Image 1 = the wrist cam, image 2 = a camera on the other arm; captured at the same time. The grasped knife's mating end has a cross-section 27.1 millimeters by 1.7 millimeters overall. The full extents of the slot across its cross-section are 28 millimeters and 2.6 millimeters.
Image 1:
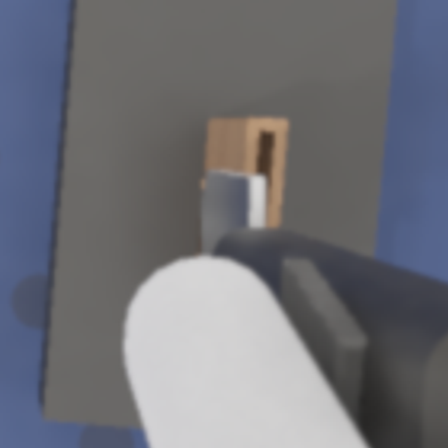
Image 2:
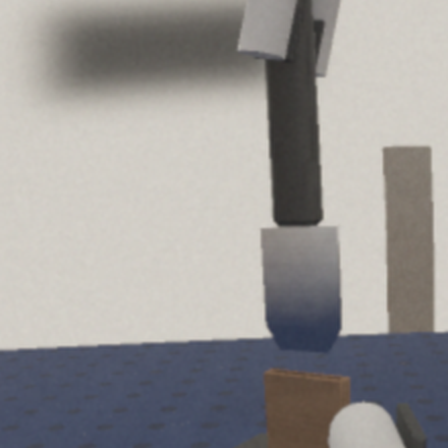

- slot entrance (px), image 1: [259, 220]
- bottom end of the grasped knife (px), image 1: [203, 259]
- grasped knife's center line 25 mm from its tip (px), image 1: [233, 277]
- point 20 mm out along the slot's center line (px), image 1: [287, 229]
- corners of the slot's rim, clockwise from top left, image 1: [259, 129], [275, 131], [260, 311], [243, 310]
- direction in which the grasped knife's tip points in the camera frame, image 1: [0.03, -0.04, 1.00]
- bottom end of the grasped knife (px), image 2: [304, 351]
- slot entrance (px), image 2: [305, 374]
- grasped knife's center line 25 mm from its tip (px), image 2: [300, 274]
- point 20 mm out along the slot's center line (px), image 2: [303, 317]
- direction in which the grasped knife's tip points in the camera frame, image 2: [0.05, 0.97, 0.25]
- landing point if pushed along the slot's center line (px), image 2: [305, 383]
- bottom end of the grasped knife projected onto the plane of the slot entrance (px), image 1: [192, 253]
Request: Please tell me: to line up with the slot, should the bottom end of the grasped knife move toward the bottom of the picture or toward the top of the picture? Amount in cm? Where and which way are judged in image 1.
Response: up, 0.51 cm
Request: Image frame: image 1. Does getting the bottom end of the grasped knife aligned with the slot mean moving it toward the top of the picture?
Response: yes
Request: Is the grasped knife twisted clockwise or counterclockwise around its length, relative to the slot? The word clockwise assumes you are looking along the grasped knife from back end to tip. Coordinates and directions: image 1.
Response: counterclockwise
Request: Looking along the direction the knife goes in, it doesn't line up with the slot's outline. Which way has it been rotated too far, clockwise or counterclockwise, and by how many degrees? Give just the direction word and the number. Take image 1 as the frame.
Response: counterclockwise 4
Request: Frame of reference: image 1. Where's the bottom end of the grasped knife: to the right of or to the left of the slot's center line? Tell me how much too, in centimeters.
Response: left, 1.03 cm
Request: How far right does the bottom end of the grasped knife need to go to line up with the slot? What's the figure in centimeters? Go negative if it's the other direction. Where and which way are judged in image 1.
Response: +1.03
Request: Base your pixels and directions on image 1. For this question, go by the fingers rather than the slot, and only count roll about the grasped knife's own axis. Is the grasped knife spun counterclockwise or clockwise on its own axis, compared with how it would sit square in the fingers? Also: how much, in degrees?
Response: 0°
